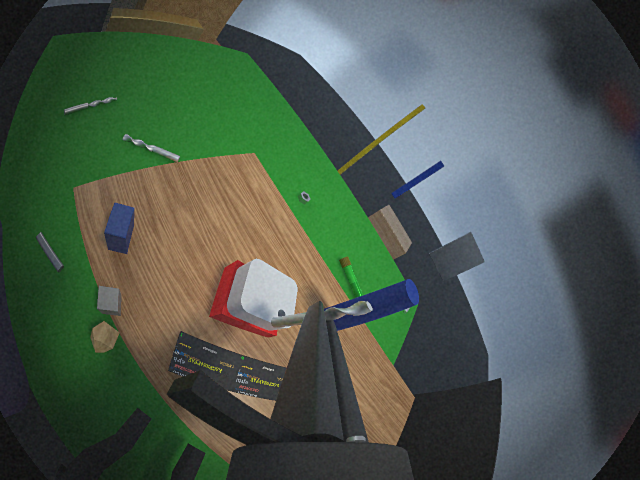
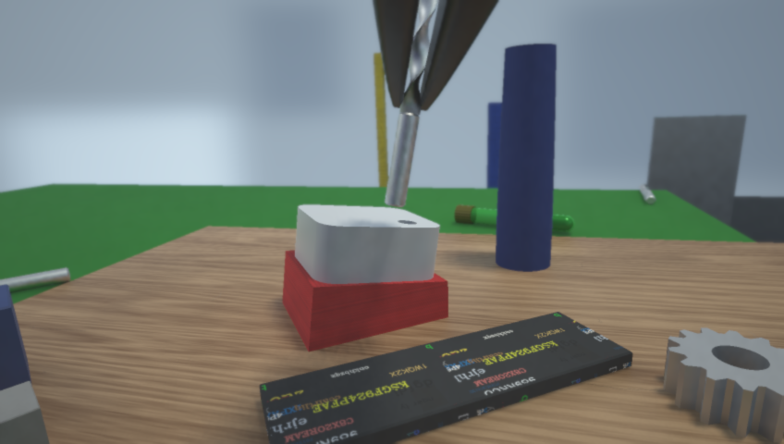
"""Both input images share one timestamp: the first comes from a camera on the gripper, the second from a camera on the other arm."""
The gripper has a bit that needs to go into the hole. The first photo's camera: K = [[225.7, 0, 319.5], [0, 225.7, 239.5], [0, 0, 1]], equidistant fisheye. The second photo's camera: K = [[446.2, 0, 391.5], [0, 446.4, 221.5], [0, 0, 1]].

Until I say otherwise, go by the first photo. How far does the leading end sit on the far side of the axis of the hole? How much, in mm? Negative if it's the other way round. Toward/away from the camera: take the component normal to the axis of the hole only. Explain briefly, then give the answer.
The first photo: leading end at (274, 322), hole at (281, 314)
The second photo: leading end at (394, 205), hole at (407, 222)
Let g be the gap along the axis, d the offset away from the first photo's camera, and s the offset downward in the first photo
s ≈ 5.3 mm
In the first photo it looks -6.9 mm out along the axis: 0.67 g + 0.74 d - 0.02 s = -6.9
In the second photo it looks 5.8 mm out along the axis: 0.98 g + 0.14 d - 0.1 s = 5.8
Solving: g = 8.9 mm, d = -17.3 mm
Answer: -17.3

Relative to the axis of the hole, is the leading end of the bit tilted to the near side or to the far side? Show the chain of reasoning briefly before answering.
If it were straight, the bit would be seen about 40° from end-on
It's seen about 43° from end-on
Its back end leans 43 - 40 = 3° to the far side, so its leading end points to the near side
Answer: near side
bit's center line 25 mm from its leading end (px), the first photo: (299, 319)
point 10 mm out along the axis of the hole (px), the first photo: (289, 312)
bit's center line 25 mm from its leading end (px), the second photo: (405, 139)
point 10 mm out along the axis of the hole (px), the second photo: (409, 198)
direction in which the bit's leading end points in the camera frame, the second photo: [-0.16, 0.97, 0.16]
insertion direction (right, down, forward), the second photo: [-0.10, 0.98, 0.18]
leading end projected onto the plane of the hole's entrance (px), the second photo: (392, 228)
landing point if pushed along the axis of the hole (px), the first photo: (266, 323)
